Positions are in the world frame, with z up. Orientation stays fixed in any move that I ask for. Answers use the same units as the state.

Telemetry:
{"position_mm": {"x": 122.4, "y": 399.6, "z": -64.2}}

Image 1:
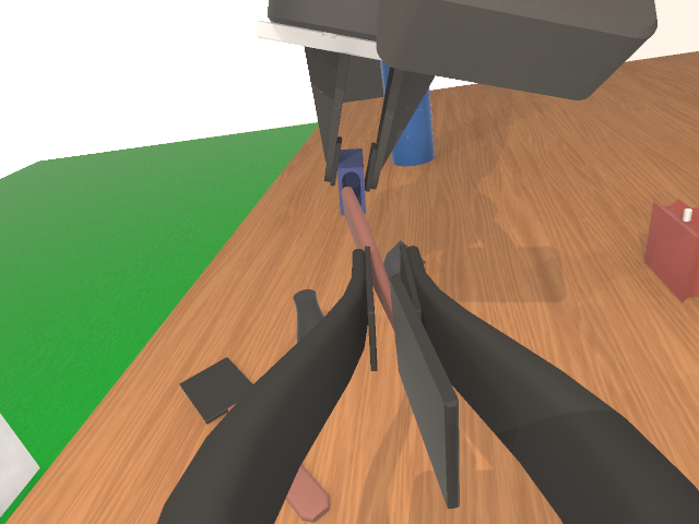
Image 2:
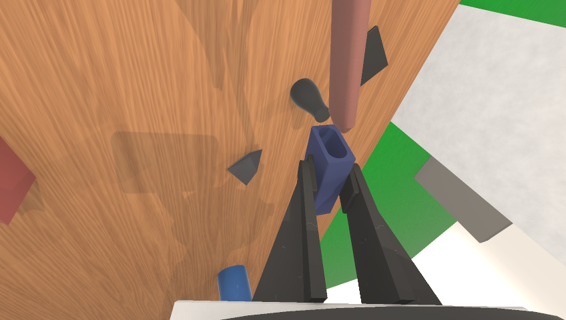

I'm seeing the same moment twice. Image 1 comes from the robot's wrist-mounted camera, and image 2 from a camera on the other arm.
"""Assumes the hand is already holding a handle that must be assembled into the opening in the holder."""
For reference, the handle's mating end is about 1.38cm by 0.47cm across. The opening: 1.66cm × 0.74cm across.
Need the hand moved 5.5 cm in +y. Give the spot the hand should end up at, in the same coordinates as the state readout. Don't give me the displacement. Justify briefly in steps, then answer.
Now at {"x": 122.4, "y": 399.6, "z": -64.2}
Move by {"x": 0.0, "y": 55.0, "z": 0.0}
x: 122.4 + 0.0 = 122.4
y: 399.6 + 55.0 = 454.6
z: -64.2 + 0.0 = -64.2
So: {"x": 122.4, "y": 454.6, "z": -64.2}
